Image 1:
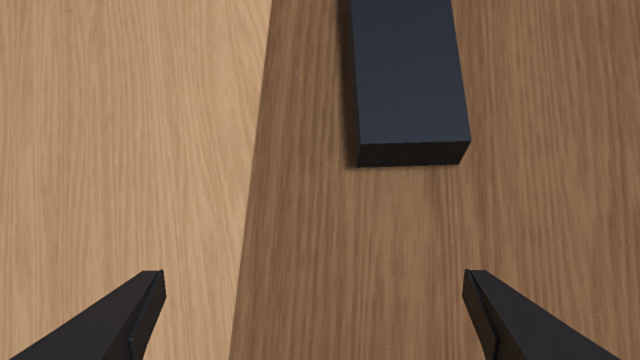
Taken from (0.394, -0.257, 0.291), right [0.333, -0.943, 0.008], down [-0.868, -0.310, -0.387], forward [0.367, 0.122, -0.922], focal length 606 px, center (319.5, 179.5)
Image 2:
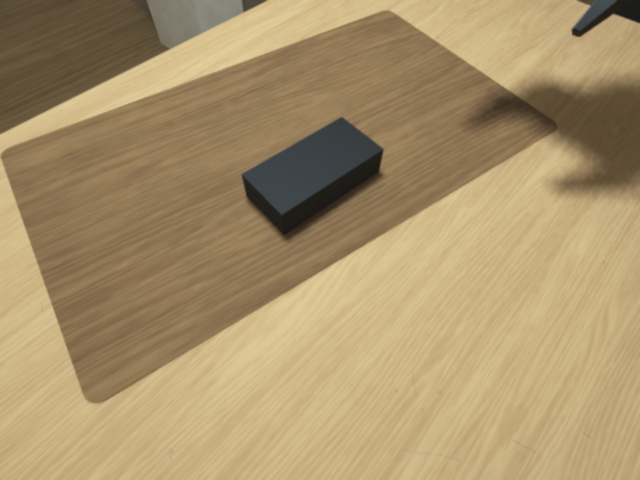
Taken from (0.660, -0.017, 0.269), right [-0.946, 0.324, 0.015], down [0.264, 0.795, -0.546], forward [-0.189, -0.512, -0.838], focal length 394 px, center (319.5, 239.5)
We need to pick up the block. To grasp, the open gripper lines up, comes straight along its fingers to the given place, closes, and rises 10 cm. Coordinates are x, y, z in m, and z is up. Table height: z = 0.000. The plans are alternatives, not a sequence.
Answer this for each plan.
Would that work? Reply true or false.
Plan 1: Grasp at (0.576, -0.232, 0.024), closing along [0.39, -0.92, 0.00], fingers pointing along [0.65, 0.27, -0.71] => true
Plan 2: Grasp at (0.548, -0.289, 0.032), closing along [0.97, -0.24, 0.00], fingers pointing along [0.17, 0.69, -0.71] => false
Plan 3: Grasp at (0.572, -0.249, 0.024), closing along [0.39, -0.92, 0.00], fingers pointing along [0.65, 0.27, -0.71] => true
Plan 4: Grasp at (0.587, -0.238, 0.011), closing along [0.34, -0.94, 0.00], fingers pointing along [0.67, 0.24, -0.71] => true
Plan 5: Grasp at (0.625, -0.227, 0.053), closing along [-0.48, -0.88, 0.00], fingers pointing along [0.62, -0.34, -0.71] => false
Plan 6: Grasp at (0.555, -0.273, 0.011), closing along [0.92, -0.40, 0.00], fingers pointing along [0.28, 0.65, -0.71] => false
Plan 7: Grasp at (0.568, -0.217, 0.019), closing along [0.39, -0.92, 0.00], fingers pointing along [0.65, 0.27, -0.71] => false
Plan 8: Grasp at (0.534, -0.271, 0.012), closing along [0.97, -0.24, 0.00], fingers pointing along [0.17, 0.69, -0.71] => false
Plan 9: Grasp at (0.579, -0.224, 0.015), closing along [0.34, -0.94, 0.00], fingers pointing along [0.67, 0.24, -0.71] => false
